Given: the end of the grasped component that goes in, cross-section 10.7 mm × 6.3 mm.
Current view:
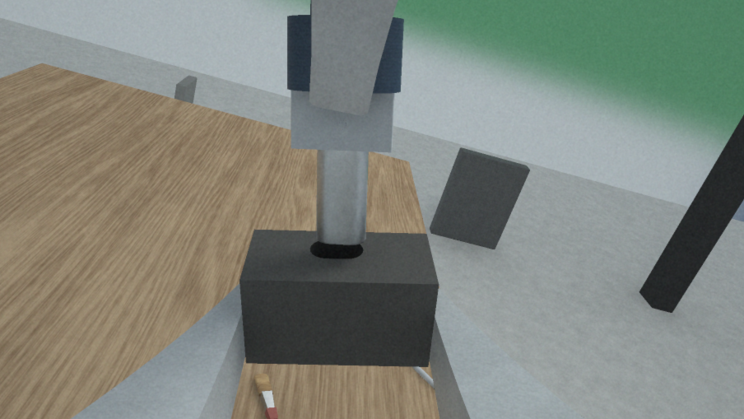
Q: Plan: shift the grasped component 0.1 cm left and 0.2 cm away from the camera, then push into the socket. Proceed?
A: No. Tilt the grasped component's back end 13 deg toward the camera, pivoting on its tip. Roll it 6 deg counterclockwise, as seen from its back end. Then make that move, and push it straight in.
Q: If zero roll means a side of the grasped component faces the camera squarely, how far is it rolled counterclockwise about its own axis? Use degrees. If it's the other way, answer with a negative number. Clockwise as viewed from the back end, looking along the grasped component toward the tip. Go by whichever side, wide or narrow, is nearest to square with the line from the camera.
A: -6
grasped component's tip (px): (340, 239)
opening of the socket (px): (336, 249)
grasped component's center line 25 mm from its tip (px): (343, 123)
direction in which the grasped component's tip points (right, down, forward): [-0.02, 0.97, 0.24]
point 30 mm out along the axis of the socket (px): (339, 120)
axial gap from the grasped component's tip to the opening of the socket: 0.4 cm
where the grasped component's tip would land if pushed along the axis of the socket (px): (340, 254)
